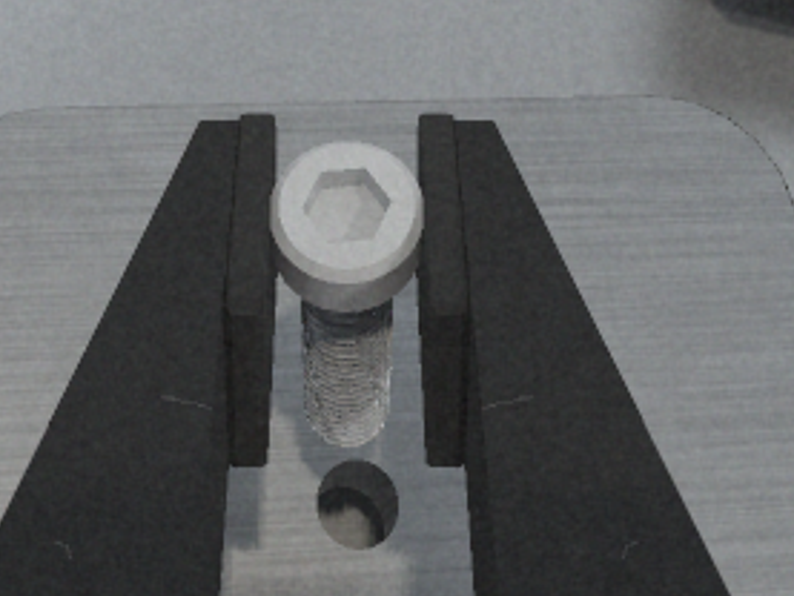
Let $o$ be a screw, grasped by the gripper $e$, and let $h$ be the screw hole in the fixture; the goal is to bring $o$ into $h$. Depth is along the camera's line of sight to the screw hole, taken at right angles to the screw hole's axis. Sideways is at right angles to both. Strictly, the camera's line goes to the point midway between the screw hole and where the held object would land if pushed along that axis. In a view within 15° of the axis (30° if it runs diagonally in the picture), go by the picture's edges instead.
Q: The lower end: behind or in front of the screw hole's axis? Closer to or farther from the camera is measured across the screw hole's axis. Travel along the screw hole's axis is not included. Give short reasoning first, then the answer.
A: Lower end at (346, 406), screw hole at (357, 504)
Gap along the axis ≈ 14.7 mm
Pushed straight in, it lands at (318, 468)
Its miss has a component of 10.5 px away from the viewer
Scale that way ≈ 13.73 px/mm
Offset = 10.5 / 13.73 = 0.8 mm
So: behind

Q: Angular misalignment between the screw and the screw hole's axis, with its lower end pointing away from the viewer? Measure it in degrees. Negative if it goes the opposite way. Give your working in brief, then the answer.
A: Lower end at (346, 406)
20 mm back along its center line: (346, 265)
If it were straight, that would be at (393, 302)
The difference has a component of 11.2 px away from the viewer
At about 15.66 px/mm, that's 11.2 / 15.66 = 0.7 mm
Its rear end leans asin(0.7 / 20) = 2° that way, so its lower end points toward the viewer
So: -2

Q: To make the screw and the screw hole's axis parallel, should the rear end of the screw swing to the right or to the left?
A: right

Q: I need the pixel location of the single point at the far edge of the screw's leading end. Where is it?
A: (365, 369)

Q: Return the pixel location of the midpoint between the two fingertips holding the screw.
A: (346, 185)

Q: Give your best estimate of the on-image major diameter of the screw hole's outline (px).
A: 91

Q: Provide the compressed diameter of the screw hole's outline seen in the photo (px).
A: 82

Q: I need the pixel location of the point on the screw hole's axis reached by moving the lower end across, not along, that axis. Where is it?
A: (389, 444)
